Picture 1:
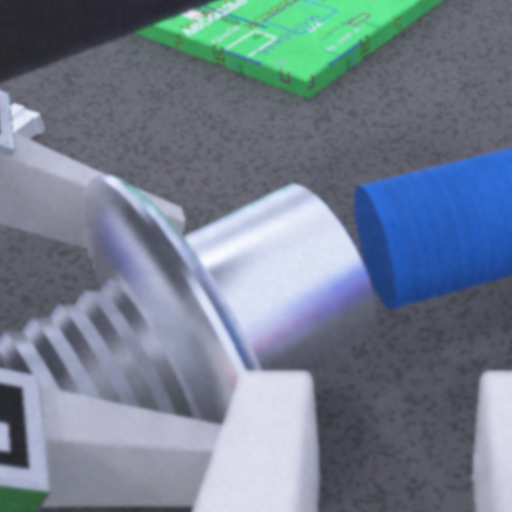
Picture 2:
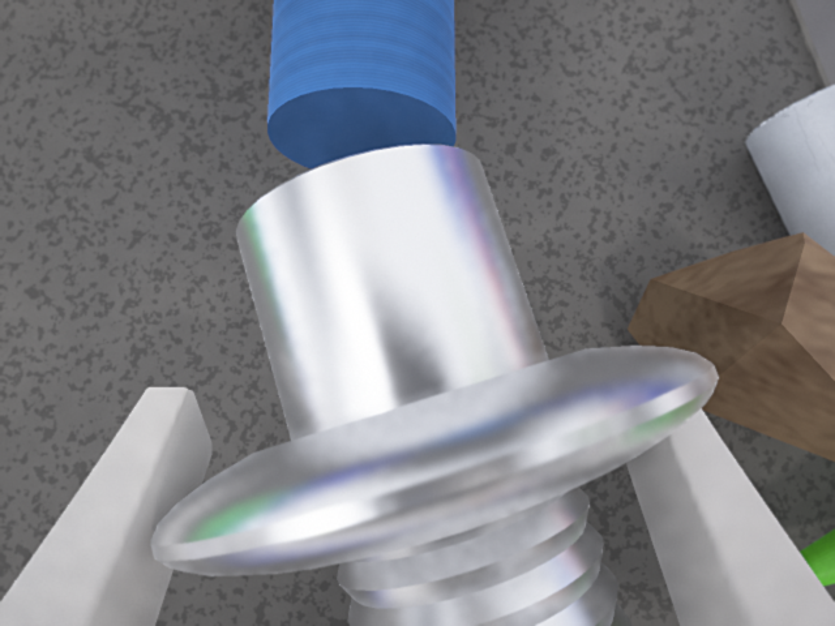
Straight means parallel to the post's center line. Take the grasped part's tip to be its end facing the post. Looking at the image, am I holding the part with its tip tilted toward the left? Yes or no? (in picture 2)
Yes
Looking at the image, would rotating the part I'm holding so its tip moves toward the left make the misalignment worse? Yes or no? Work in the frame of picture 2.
Yes
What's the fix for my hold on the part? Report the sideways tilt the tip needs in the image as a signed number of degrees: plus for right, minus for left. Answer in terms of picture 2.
17°
